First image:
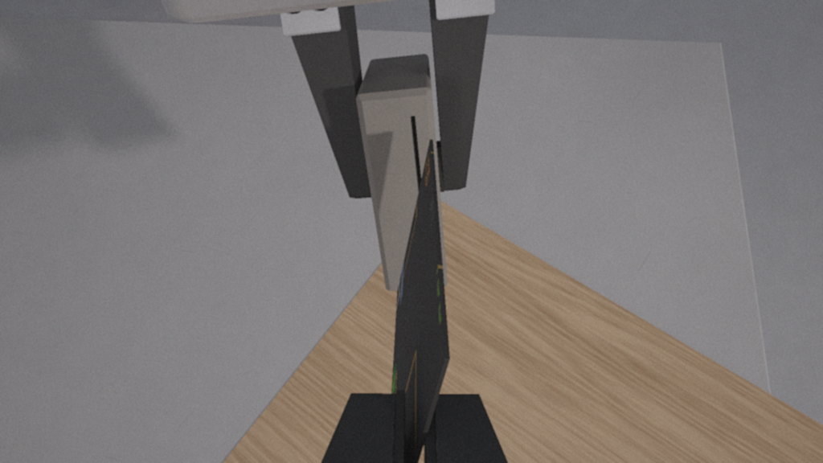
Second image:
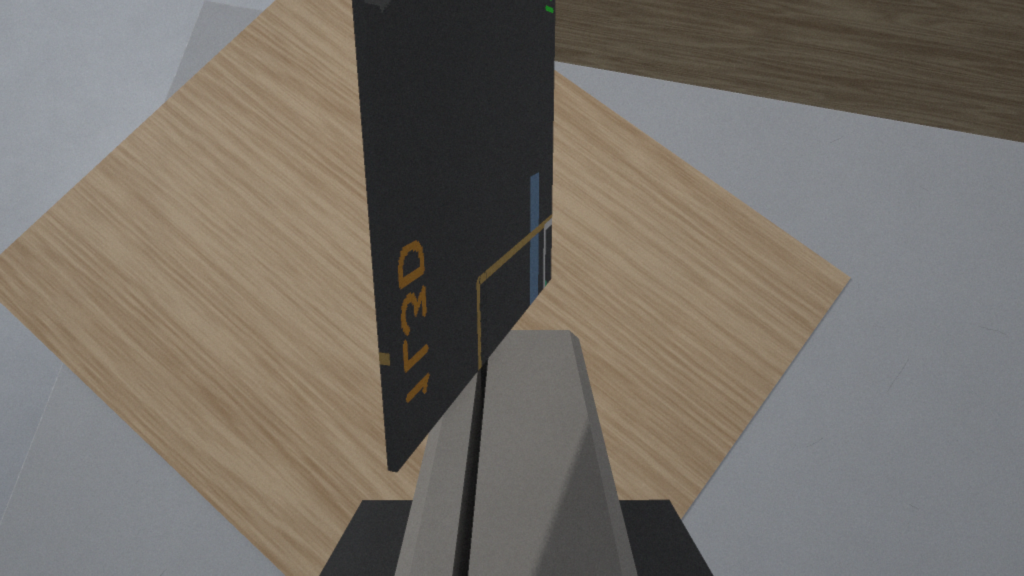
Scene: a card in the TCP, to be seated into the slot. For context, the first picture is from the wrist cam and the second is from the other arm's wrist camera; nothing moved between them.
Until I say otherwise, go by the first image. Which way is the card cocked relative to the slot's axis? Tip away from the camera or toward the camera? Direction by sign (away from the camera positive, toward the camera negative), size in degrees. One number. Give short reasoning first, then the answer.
If it were straight, the card would be seen about 29° from end-on
It's seen about 29° from end-on
Its back end leans 29 - 29 = 0°
Answer: 0

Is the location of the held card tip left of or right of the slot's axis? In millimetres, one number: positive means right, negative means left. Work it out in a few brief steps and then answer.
Tip at x=413, y=221, slot at x=421, y=197
Gap along the axis ≈ 11.6 mm
Pushed straight in, it lands at x=413, y=204
Its miss has a component of 7.4 px left
Scale that way ≈ 3.08 px/mm
Offset = 7.4 / 3.08 = 2.4 mm
Answer: -2.4

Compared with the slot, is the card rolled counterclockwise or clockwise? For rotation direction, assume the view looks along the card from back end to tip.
Clockwise

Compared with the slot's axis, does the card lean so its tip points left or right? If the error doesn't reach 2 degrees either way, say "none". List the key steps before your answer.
Tip at x=413, y=221
50 mm back along its center line: x=412, y=331
If it were straight, that would be at x=412, y=331
The difference has a component of 0.0 px right
At about 4.51 px/mm, that's 0.0 / 4.51 = 0.0 mm
Its back end leans asin(0.0 / 50) = 0° that way
Answer: none

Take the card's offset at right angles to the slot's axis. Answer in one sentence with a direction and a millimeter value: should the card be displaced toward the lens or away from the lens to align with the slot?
It should be displaced 2.4 mm toward the lens.

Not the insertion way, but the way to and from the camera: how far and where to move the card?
2.4 mm closer to the camera

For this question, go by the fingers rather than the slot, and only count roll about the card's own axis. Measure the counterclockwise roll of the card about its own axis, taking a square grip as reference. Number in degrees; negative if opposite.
-11
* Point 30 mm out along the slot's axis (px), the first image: x=421, y=246
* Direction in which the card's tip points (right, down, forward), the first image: [0.01, -0.50, 0.87]
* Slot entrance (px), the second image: x=474, y=440
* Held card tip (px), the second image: x=495, y=345
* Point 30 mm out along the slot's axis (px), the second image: x=468, y=196
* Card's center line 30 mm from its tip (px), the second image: x=492, y=82
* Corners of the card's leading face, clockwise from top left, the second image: x=543, y=282, x=549, y=282, x=405, y=464, x=395, y=463
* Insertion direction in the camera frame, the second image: [0.00, 0.95, 0.31]
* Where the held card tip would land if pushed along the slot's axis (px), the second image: x=496, y=430

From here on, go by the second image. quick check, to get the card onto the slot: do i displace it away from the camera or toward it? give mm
toward the camera, 2.1 mm

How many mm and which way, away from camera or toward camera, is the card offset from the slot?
2.1 mm away from the camera.
